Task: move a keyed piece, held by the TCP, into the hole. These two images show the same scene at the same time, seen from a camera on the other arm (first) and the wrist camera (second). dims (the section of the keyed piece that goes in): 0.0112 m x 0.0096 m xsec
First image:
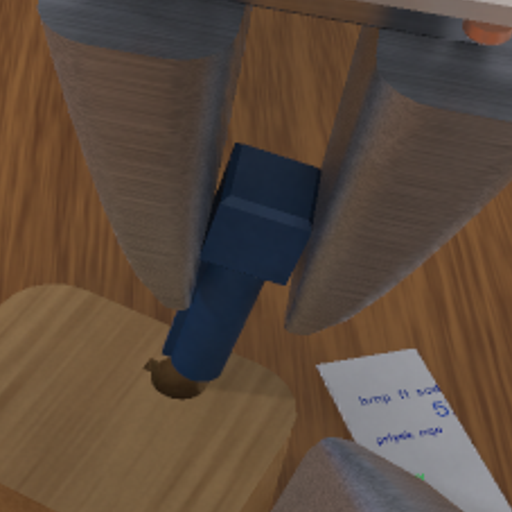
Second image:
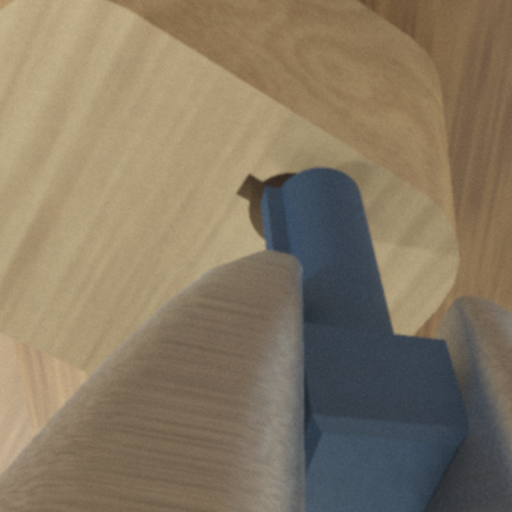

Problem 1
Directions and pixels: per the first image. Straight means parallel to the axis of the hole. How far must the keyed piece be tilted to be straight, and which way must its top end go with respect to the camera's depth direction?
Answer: 3.5 degrees, top end away from the camera

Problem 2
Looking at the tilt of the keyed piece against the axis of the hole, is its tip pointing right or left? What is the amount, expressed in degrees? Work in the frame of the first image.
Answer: 9.9° left

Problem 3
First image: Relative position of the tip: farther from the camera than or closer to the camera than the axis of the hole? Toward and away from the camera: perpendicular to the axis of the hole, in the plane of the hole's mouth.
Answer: Farther

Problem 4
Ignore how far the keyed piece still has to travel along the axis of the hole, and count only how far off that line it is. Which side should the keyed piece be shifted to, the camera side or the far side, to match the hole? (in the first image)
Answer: The camera side, 3 mm.

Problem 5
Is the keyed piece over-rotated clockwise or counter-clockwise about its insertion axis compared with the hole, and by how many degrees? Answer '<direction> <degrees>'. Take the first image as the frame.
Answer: counter-clockwise 17.8

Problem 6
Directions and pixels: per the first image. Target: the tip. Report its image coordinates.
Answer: (197, 360)

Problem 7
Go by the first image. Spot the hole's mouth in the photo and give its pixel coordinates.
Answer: (179, 377)

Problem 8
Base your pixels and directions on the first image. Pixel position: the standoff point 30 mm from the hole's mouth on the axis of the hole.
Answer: (199, 239)

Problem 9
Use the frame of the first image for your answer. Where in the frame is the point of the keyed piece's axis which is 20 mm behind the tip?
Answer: (232, 279)

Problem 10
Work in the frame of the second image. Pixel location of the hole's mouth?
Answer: (292, 212)

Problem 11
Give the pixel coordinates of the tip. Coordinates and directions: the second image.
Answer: (318, 204)

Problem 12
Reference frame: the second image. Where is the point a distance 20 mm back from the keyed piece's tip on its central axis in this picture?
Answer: (341, 324)

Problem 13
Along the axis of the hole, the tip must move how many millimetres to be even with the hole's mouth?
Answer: 2 mm

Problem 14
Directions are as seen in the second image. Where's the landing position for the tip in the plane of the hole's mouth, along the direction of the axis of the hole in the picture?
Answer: (319, 195)

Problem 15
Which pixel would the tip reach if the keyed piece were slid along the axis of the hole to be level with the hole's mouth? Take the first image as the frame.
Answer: (195, 367)
